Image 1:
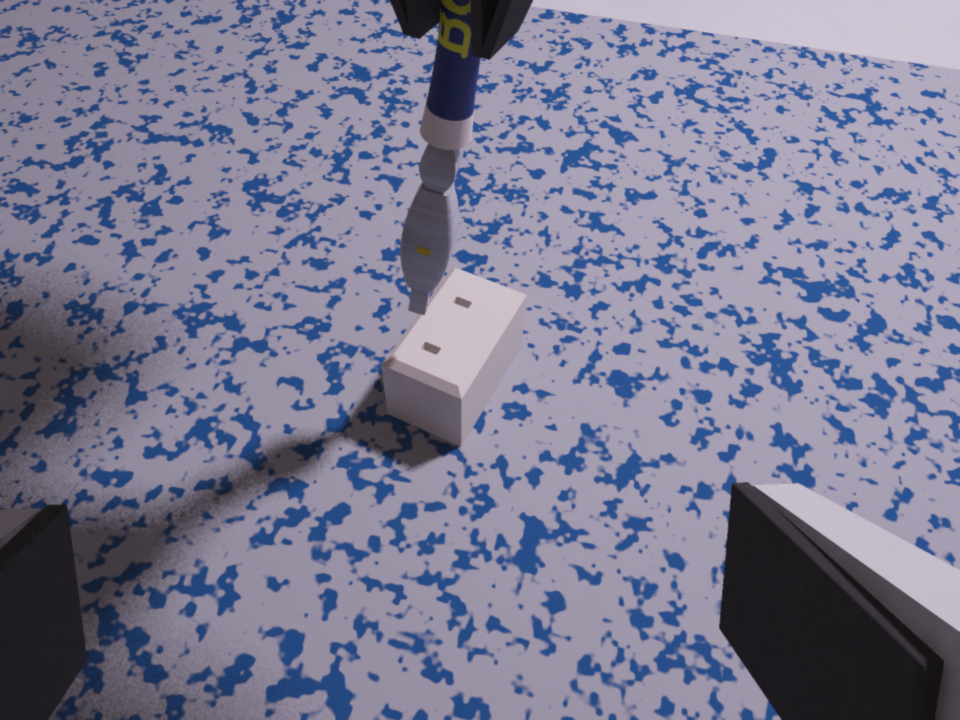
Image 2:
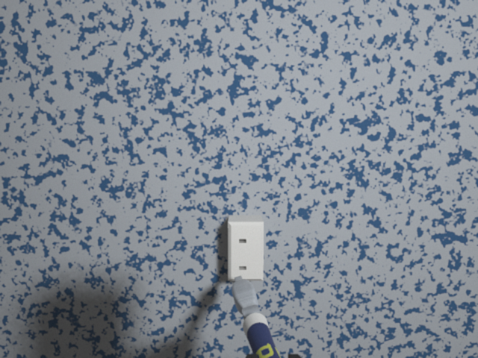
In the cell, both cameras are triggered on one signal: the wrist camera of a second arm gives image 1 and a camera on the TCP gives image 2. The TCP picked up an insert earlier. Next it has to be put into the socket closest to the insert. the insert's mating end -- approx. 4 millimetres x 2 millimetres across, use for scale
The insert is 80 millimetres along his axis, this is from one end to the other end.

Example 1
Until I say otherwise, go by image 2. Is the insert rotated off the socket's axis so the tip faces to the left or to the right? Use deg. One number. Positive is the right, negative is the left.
-7.5
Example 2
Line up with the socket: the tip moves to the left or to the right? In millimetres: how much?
right, 2.7 mm
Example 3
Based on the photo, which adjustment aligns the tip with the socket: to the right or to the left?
right
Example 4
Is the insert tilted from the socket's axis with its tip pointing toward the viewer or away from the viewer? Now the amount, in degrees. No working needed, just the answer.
away, 3.6°
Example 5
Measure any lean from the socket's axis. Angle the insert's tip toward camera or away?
toward
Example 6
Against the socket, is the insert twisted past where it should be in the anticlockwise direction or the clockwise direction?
anticlockwise
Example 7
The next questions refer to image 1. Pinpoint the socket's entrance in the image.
(430, 348)
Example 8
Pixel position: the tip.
(417, 310)
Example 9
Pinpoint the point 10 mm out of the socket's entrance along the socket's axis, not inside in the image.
(429, 321)
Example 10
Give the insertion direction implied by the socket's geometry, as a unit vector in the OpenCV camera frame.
[-0.02, 0.60, 0.80]
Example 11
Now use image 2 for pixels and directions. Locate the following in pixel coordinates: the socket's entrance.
(242, 268)
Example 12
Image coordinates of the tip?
(238, 278)
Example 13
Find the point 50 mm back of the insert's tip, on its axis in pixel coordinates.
(256, 328)
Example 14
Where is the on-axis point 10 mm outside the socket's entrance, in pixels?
(242, 275)
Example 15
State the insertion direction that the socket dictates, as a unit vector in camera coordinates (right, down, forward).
[0.00, -0.06, 1.00]
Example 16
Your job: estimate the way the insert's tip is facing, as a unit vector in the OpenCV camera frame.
[-0.13, 0.00, 0.99]
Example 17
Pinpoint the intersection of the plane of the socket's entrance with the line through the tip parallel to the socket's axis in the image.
(238, 268)
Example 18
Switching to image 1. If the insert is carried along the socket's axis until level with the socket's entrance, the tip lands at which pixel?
(419, 345)
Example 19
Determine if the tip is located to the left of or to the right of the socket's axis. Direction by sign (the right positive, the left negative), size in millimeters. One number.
-2.6
